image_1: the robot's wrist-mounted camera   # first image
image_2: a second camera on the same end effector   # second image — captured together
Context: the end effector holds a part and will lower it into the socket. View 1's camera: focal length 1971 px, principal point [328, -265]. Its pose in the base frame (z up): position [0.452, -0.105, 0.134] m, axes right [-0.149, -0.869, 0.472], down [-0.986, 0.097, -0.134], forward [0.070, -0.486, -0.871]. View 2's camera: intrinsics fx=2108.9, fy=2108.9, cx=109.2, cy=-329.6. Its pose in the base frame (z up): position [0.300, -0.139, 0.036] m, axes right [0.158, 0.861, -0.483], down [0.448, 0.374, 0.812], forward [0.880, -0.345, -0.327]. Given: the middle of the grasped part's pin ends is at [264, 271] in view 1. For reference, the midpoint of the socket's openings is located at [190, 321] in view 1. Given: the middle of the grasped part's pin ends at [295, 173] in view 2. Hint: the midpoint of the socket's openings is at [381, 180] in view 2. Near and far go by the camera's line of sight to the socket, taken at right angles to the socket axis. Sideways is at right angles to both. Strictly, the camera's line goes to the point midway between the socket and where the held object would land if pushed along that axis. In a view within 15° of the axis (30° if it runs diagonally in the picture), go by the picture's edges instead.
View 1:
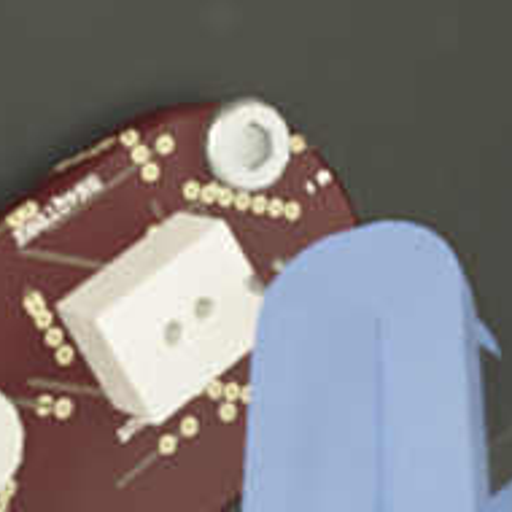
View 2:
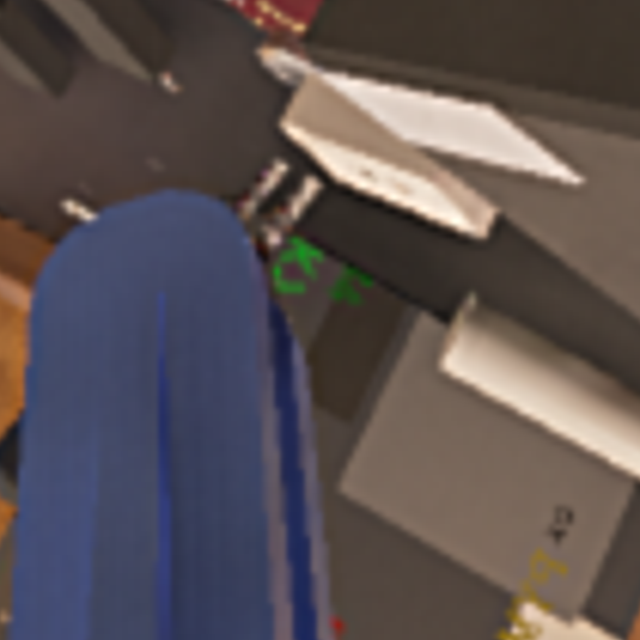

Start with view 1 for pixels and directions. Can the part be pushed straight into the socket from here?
Not yet. Swing the part's rear end 13° toward the top of the picture and 15° toward the viewer, pivoting on its tip. Roll it 8° anticlockwise, as seen from its rear end. Move the part 4.2 mm toward the bottom of the picture and 3.6 mm toward the viewer. Then push it straight in.

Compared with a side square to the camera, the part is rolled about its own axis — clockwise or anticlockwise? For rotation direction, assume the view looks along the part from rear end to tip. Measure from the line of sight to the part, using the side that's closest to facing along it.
clockwise

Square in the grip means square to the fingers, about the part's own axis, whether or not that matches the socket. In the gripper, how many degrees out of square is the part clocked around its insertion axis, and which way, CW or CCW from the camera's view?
13° CW

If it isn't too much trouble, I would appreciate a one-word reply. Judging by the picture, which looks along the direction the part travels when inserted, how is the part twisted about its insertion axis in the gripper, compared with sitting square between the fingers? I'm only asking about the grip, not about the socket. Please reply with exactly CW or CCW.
CW
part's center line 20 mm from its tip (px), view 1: [462, 405]
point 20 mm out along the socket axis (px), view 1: [335, 365]
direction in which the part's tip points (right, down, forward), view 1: [-0.60, -0.18, 0.78]
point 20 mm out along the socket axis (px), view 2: [223, 499]
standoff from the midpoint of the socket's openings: 1.6 mm
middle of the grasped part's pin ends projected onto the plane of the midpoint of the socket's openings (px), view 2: [307, 150]
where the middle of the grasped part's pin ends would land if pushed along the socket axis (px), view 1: [254, 269]

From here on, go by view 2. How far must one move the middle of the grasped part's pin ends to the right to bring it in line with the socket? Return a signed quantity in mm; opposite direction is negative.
4.7

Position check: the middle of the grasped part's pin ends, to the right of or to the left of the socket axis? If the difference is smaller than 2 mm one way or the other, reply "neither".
left

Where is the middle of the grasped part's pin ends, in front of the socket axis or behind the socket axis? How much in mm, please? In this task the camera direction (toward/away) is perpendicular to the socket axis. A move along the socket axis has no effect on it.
behind, 3.0 mm
